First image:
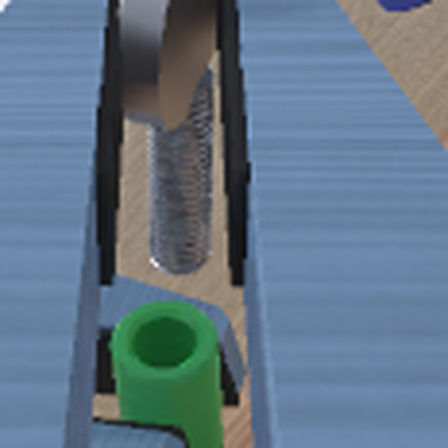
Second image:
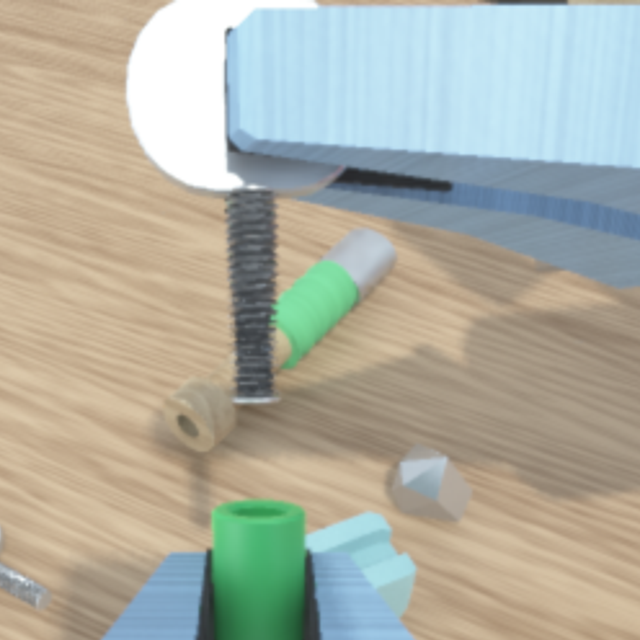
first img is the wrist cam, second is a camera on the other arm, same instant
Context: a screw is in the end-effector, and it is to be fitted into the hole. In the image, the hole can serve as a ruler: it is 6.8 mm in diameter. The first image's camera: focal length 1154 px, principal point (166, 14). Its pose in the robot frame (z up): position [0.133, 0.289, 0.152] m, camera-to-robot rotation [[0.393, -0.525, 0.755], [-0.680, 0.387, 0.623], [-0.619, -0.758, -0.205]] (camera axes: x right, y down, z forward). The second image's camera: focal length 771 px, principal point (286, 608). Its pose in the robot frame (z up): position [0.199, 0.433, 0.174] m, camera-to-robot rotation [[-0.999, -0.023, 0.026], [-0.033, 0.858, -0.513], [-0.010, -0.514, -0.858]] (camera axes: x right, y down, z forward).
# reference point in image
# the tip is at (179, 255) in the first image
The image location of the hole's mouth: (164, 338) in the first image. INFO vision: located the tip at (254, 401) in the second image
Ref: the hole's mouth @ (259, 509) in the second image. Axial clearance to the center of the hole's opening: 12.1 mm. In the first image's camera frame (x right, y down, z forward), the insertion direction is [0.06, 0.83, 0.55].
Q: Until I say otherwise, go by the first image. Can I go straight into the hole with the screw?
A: Not yet. Swing the screw's tail end 3.6° left, pivoting on its tip. Shift the screw 2.3 mm left. Then push it straight in.
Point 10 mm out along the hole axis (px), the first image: (157, 269)
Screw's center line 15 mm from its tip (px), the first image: (180, 134)
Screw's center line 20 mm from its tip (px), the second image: (251, 208)
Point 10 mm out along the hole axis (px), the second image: (259, 422)
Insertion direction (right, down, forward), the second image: [-0.01, 0.94, 0.35]
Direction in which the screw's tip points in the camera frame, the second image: [0.01, 0.95, 0.30]
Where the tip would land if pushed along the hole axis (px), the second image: (255, 504)
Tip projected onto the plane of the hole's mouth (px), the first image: (186, 339)
